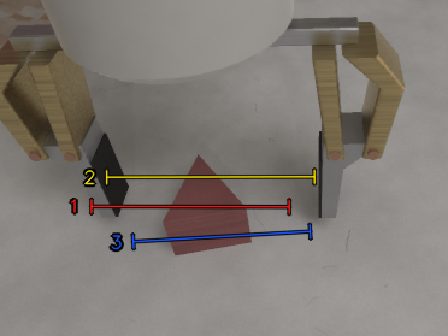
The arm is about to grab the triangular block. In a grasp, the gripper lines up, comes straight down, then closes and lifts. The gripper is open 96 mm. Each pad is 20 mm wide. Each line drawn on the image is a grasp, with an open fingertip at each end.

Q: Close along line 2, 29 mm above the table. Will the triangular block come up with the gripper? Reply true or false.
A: false
